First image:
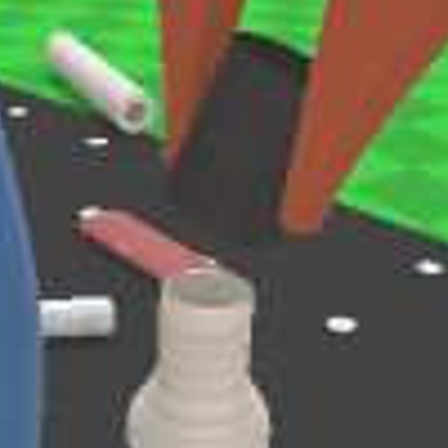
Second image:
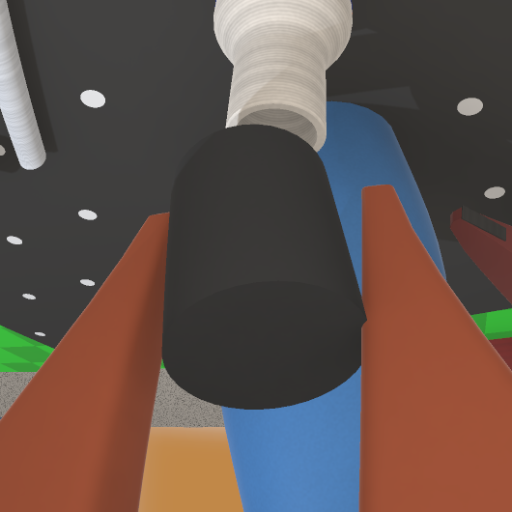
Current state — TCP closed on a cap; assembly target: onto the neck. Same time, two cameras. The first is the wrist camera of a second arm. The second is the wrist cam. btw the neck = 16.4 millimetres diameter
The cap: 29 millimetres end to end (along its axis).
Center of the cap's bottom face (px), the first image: (221, 211)
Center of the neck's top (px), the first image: (207, 288)
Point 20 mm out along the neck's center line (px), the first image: (214, 182)
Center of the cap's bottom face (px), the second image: (250, 191)
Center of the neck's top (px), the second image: (275, 136)
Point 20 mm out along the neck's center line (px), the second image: (270, 244)
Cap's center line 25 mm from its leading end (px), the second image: (264, 324)
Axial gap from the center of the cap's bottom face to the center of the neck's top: 13.0 mm
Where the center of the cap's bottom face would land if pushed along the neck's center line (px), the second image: (255, 123)
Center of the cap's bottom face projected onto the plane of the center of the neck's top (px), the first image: (217, 277)
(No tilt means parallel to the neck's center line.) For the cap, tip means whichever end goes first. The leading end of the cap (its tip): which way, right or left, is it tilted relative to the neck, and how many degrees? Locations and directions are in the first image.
Left, 21°
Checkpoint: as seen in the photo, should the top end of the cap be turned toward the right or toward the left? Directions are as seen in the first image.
left
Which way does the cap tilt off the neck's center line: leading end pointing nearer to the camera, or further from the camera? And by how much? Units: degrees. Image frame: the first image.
Nearer, 1 deg
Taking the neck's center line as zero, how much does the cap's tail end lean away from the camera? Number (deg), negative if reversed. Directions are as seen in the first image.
1
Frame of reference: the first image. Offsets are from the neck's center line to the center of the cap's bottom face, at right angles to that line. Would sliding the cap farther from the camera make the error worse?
Yes
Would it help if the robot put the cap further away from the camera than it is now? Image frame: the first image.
No
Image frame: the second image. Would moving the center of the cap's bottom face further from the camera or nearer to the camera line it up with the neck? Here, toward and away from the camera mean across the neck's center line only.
Further
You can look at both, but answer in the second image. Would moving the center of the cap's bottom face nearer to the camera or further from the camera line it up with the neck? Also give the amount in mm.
Further, 3.0 mm
